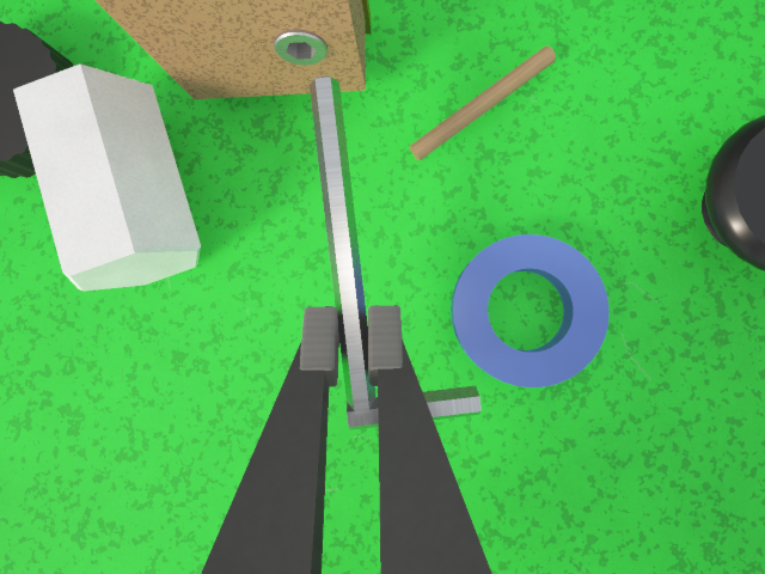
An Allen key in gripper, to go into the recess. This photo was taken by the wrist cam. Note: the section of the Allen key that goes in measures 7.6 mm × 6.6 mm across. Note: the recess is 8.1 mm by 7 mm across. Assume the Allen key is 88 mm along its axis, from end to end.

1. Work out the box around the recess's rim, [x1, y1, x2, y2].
[286, 42, 315, 59]

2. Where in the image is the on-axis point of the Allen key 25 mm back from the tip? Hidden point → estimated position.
(335, 181)

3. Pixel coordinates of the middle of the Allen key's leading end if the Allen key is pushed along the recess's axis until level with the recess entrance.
(323, 41)

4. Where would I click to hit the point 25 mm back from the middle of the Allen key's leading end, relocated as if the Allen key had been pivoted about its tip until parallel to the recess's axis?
(324, 179)

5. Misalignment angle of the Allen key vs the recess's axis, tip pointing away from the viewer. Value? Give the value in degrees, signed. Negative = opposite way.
-5

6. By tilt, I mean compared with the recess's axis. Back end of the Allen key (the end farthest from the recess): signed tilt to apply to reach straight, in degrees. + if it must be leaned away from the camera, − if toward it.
-5°

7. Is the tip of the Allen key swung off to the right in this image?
No.

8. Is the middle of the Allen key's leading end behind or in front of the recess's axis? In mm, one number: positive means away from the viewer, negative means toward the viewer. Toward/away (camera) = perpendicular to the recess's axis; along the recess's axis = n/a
-5

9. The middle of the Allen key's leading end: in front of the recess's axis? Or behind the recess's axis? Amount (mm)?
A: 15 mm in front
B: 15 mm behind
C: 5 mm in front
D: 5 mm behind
C

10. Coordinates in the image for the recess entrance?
(300, 50)

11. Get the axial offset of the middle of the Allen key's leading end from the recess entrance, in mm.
10

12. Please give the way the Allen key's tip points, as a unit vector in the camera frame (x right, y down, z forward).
[-0.11, -0.99, -0.03]
